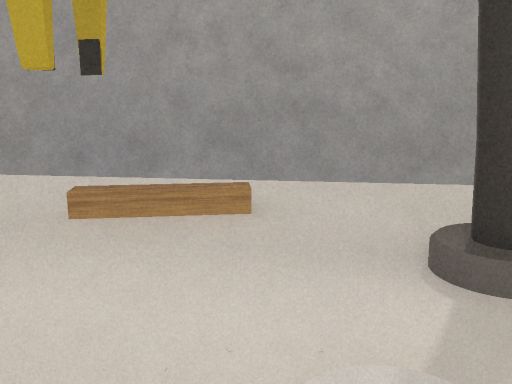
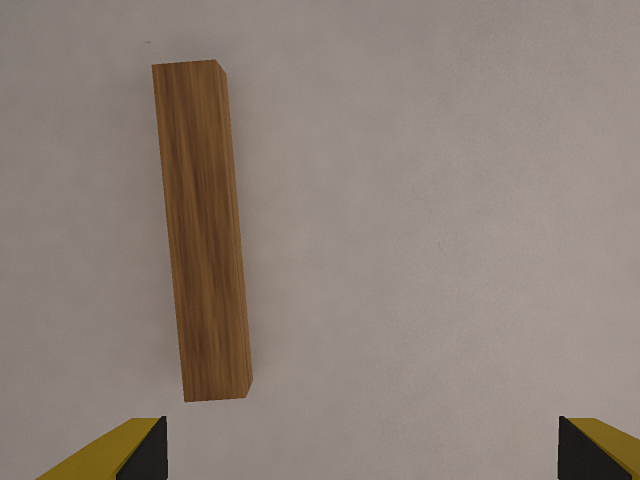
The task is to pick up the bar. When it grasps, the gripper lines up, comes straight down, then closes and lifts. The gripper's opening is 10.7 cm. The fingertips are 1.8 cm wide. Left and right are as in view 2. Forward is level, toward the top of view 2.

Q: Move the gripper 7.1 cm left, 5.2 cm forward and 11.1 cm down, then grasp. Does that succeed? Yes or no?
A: Yes

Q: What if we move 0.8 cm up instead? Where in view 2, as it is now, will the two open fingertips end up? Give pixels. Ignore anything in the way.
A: (157, 461) and (572, 462)

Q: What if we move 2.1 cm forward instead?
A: (165, 371) and (559, 371)

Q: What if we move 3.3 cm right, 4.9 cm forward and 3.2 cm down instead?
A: (294, 258) and (616, 257)

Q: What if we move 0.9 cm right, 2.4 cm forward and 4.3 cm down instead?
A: (229, 323) and (525, 322)

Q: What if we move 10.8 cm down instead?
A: (238, 338) and (451, 338)
